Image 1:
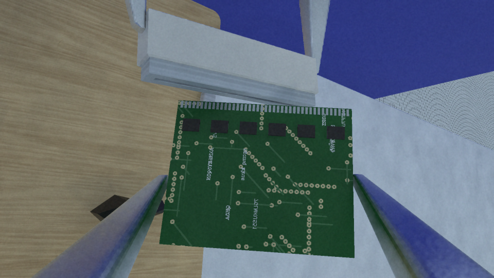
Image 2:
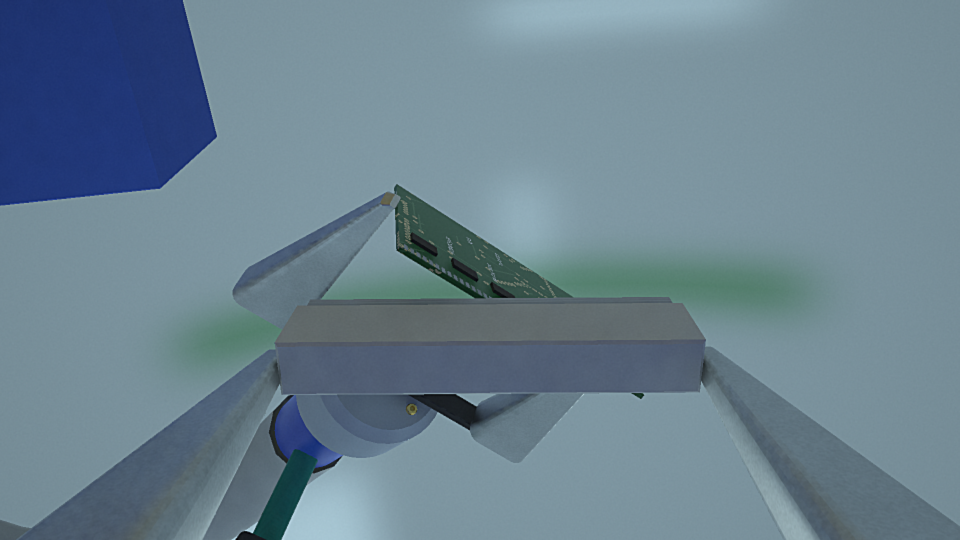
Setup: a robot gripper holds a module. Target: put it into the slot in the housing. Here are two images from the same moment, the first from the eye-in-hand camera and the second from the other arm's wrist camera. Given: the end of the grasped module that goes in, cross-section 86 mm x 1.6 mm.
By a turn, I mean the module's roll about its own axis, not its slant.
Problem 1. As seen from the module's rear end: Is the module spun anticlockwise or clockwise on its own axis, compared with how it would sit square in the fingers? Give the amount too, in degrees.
0°
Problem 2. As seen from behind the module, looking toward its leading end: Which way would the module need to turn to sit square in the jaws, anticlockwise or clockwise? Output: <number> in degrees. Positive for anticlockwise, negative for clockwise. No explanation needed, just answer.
0
